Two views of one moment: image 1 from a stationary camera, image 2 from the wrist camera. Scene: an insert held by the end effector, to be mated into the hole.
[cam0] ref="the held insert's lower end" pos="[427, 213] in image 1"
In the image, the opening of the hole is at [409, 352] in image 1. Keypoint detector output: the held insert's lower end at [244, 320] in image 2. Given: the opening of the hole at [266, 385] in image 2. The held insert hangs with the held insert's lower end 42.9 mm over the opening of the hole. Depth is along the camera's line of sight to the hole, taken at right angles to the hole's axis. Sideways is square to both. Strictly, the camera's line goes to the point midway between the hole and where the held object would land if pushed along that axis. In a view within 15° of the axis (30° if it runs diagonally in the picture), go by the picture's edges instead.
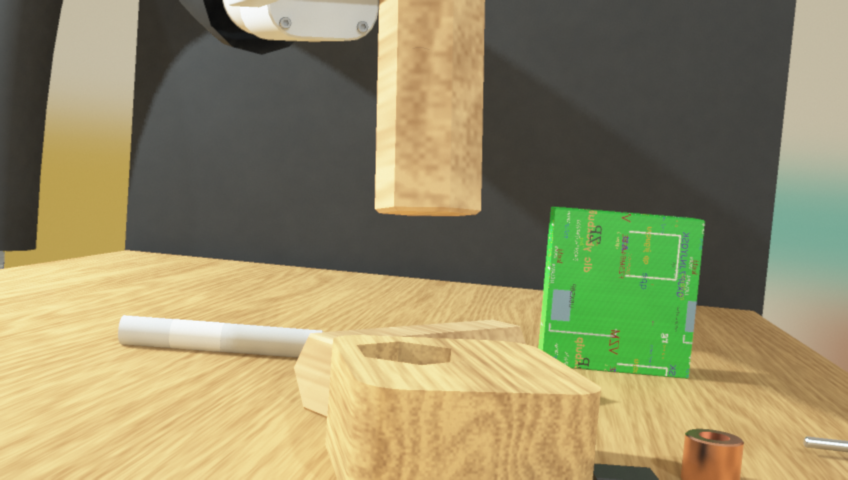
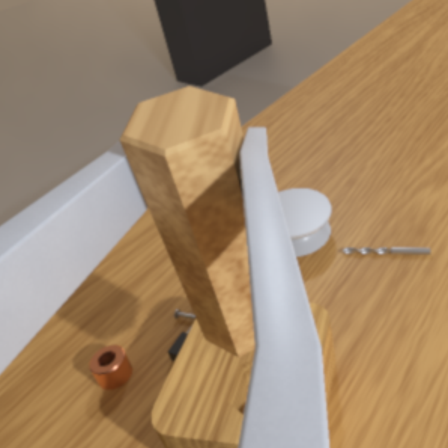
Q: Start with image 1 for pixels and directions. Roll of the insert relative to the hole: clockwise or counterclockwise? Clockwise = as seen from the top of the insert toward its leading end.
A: Counterclockwise

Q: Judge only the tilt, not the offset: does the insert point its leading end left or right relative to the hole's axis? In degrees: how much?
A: Right, 3.4°
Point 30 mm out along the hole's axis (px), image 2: [254, 342]
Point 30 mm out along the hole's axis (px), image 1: [417, 255]
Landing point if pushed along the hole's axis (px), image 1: [416, 353]

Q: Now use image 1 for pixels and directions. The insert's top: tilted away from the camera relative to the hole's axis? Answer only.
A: Yes

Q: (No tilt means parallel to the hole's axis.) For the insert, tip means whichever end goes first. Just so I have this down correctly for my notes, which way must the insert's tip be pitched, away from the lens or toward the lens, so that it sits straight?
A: Away
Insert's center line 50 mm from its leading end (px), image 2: [217, 236]
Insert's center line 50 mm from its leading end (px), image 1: [430, 49]
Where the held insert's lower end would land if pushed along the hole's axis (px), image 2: [262, 383]
